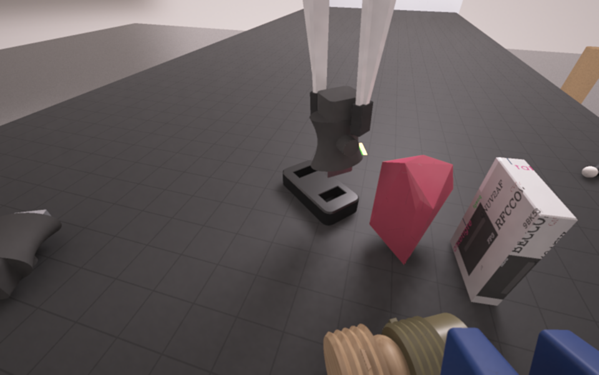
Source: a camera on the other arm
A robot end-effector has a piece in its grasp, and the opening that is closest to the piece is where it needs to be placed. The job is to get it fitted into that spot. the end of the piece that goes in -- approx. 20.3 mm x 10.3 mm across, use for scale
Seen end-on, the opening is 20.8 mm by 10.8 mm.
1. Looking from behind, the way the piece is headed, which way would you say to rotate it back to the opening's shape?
Counterclockwise.
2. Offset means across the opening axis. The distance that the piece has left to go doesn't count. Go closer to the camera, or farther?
Farther.
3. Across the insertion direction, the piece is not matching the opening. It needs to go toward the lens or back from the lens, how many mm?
Back from the lens, 4.1 mm.
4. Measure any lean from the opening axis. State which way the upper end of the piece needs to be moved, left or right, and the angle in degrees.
Right, 3 degrees
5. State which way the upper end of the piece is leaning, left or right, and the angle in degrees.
Left, 3 degrees
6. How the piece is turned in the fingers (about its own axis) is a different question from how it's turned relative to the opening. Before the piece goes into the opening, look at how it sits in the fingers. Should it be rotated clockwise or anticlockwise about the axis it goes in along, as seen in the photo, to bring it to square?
It should be rotated anticlockwise.
